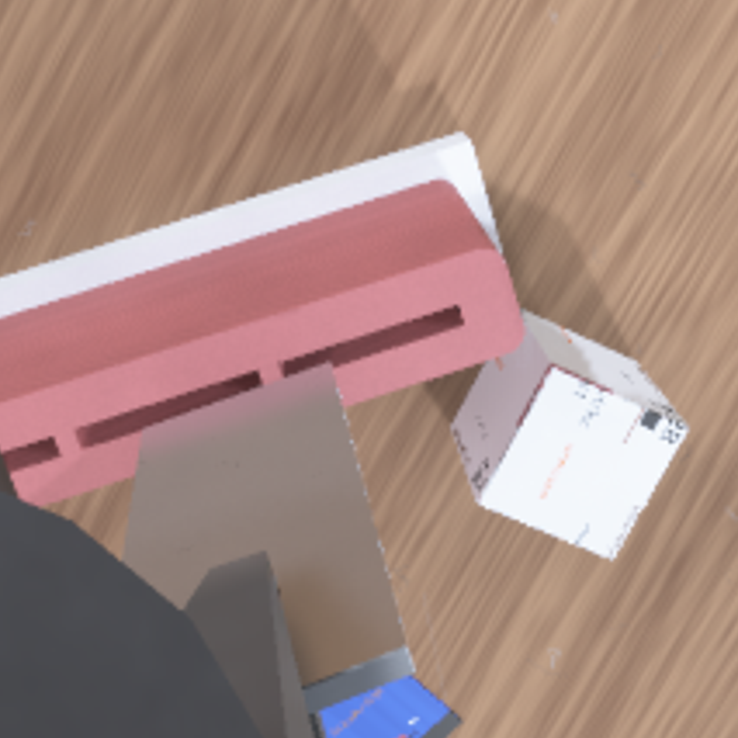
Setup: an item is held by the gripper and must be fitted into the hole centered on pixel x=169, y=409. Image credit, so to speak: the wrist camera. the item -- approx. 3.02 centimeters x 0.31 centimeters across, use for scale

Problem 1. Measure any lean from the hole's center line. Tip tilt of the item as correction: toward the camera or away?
As correction, the tip should be tilted 2.2° toward the camera.

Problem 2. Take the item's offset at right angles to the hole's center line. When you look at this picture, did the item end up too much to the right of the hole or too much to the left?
right

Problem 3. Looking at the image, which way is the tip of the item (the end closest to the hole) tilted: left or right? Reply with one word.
left

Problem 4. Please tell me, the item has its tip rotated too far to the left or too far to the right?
Too far to the left.

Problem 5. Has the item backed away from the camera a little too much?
No

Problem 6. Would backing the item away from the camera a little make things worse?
No
